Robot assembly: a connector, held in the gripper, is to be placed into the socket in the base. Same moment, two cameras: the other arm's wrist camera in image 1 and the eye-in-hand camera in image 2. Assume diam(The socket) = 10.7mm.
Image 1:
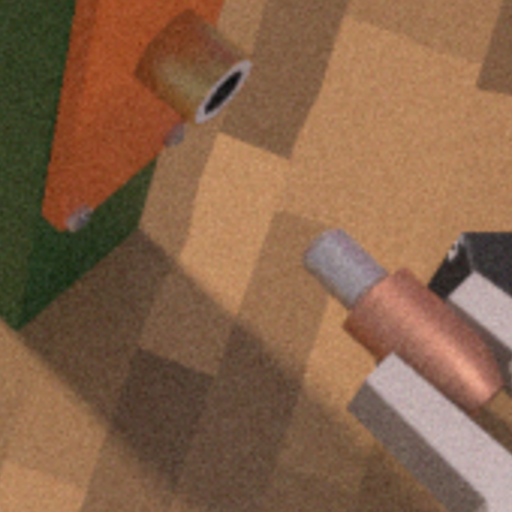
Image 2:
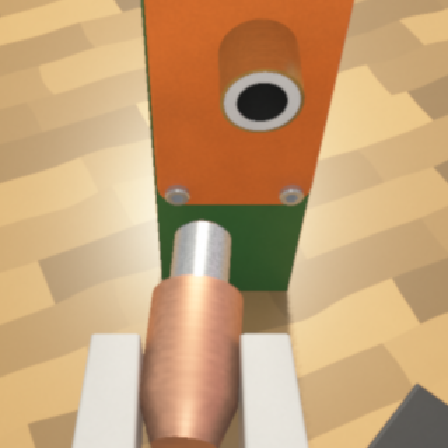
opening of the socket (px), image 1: (223, 92)
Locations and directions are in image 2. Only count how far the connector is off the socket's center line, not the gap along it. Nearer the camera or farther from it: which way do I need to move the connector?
Farther from it.
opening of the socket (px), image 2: (262, 102)
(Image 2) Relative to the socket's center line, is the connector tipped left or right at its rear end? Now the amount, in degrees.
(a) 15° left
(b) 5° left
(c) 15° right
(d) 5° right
b
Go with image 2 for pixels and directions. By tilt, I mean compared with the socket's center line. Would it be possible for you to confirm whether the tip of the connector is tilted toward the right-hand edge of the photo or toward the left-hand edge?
It is tilted toward the right-hand edge.
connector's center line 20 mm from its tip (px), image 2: (194, 331)
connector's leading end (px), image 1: (317, 242)
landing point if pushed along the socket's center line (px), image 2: (202, 100)
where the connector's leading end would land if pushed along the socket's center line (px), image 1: (180, 127)
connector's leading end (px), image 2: (203, 232)
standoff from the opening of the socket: 33 mm
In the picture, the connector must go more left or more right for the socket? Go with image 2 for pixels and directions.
More right
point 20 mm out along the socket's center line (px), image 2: (267, 177)
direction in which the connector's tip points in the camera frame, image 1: [-0.61, -0.68, 0.40]
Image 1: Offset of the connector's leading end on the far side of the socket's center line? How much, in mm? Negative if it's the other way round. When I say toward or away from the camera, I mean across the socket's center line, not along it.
-7
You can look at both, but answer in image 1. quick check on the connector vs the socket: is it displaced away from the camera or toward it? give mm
toward the camera, 7 mm
